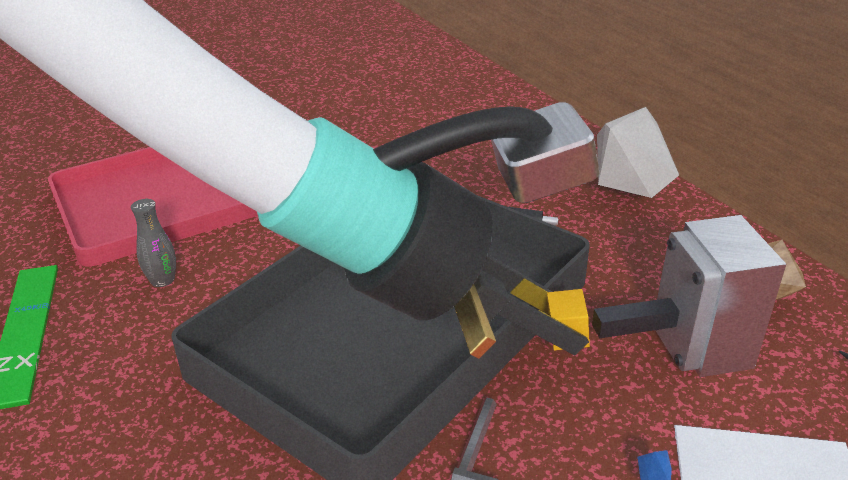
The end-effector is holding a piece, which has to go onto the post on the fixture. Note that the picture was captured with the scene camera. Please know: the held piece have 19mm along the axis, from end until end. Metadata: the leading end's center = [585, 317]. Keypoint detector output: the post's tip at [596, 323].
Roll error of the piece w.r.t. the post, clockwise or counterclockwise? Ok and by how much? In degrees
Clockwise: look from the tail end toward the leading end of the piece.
0 deg
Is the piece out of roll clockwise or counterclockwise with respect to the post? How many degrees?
0 deg
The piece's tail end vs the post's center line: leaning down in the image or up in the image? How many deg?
Up, 3 deg
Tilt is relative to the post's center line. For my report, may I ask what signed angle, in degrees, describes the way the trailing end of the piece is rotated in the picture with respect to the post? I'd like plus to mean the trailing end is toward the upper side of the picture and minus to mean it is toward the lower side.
+3°
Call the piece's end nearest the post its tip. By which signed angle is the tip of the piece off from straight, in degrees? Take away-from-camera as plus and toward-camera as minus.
-14°
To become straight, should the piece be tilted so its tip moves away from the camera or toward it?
It should be tilted so its tip moves away from the camera.
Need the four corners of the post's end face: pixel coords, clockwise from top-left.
[593, 308], [601, 322], [599, 338], [591, 324]
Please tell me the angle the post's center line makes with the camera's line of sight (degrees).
71 deg
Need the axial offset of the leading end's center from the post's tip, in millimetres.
5 mm
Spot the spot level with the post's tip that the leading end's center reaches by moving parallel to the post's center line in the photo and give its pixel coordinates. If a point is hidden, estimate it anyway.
[595, 316]
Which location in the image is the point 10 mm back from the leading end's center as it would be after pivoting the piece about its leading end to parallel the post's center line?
[567, 320]
